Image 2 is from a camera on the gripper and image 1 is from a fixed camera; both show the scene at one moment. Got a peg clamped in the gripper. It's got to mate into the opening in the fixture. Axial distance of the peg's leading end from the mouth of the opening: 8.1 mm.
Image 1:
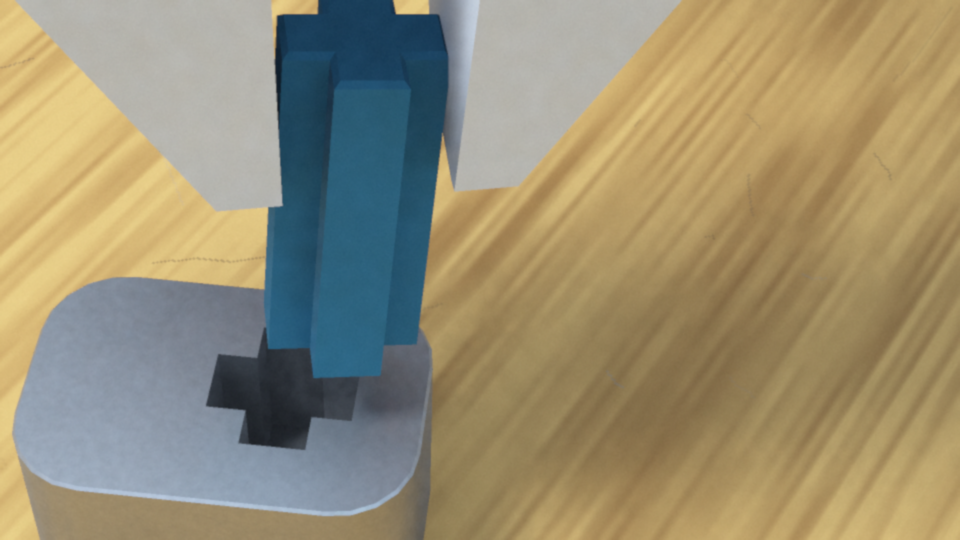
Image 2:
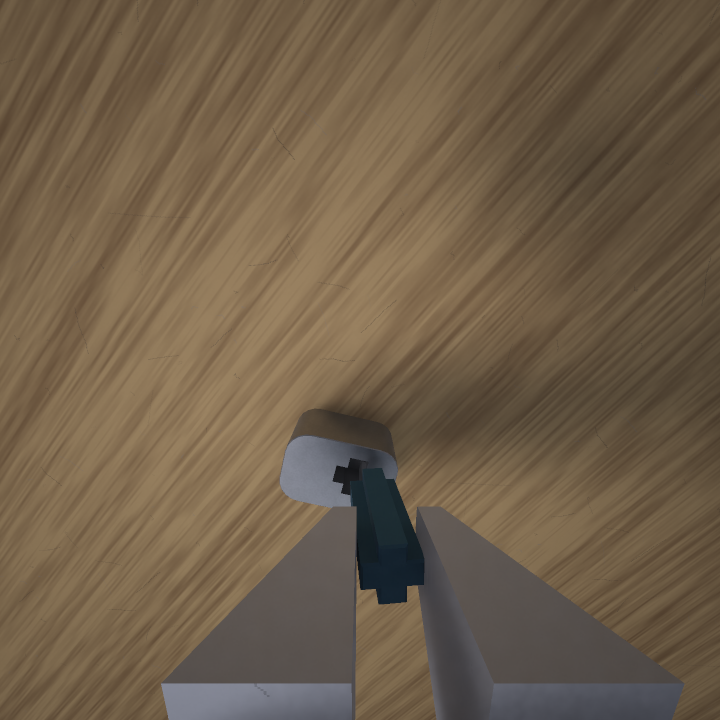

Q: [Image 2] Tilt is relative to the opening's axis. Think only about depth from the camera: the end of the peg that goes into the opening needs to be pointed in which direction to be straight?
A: Toward the camera

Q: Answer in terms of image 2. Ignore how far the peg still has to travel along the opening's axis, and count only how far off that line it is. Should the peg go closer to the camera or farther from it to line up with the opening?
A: Farther

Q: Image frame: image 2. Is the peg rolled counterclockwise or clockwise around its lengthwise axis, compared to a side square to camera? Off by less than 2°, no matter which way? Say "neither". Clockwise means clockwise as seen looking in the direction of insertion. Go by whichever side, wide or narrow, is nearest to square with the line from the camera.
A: clockwise

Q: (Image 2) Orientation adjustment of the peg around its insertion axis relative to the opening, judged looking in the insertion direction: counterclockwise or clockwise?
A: clockwise

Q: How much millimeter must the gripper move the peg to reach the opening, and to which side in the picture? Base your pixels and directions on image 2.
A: 7 mm to the left

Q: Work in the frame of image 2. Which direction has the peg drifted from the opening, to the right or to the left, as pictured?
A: It has drifted to the right.

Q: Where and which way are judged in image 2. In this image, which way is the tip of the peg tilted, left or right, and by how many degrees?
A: Left, 5 degrees
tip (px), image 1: (339, 327)
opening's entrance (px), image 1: (284, 387)
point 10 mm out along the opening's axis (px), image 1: (279, 331)
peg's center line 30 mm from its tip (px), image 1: (357, 111)
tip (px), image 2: (372, 488)
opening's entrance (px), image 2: (354, 477)
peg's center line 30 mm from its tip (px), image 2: (386, 547)
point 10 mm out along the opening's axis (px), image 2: (354, 494)
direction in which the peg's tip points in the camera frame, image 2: [-0.09, -0.14, 0.99]
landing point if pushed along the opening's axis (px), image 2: (371, 474)
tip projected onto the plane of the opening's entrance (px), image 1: (341, 372)

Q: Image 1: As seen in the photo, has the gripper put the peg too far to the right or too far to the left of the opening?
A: It has put it too far to the right.

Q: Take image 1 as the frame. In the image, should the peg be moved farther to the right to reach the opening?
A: No
